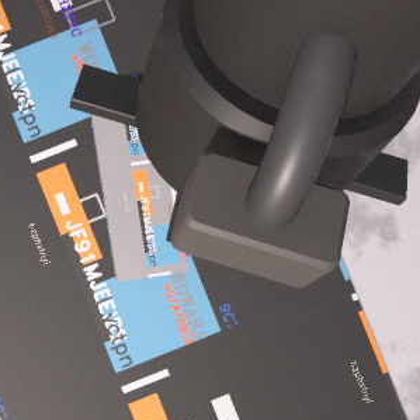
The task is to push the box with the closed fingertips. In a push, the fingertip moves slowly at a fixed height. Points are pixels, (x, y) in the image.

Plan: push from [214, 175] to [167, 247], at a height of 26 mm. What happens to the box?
It slides, and turns clockwise by about 15° (seen from above).
